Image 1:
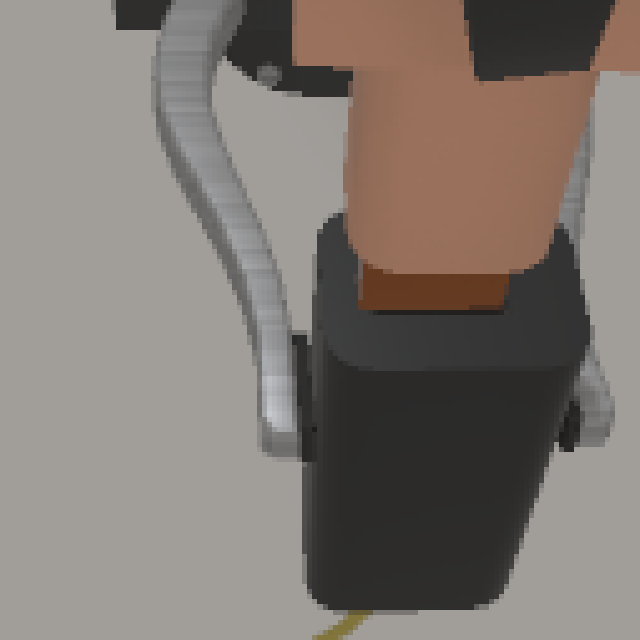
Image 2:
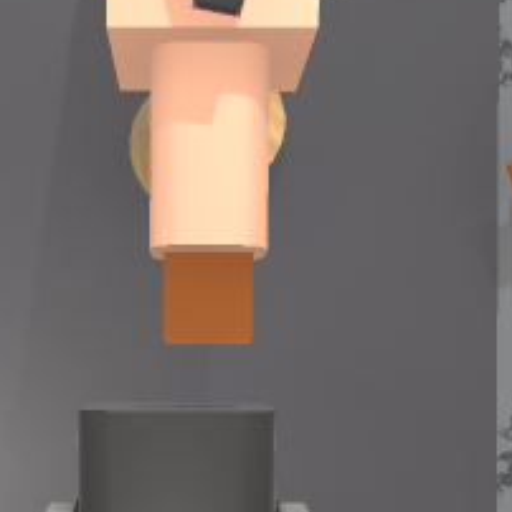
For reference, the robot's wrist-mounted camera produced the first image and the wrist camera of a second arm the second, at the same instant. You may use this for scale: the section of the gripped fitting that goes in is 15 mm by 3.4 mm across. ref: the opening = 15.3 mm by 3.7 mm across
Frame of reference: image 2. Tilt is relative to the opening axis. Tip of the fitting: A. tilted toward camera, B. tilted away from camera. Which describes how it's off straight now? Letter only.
A
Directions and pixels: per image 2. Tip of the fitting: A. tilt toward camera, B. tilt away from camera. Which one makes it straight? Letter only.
B
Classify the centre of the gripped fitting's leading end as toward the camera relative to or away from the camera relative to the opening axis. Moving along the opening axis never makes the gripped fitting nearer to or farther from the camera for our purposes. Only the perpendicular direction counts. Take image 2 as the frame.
away
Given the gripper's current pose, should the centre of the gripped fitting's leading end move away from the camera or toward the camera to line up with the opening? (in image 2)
toward
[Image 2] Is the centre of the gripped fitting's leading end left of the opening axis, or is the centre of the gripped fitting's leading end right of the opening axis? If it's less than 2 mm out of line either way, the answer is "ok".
right
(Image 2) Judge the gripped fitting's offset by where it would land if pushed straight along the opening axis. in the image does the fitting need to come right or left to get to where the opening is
left
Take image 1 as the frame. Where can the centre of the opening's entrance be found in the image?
[440, 297]
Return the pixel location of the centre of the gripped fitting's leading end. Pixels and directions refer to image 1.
[428, 296]
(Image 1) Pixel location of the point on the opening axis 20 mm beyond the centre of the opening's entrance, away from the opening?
[462, 175]
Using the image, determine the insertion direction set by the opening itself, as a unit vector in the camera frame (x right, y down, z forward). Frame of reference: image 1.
[-0.12, 0.70, 0.70]
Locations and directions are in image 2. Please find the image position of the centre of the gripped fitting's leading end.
[207, 343]
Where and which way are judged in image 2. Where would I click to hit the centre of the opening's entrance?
[187, 406]
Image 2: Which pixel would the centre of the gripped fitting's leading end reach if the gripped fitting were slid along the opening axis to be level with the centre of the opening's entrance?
[206, 403]
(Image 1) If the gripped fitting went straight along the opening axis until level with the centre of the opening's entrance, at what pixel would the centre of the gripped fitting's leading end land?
[418, 355]
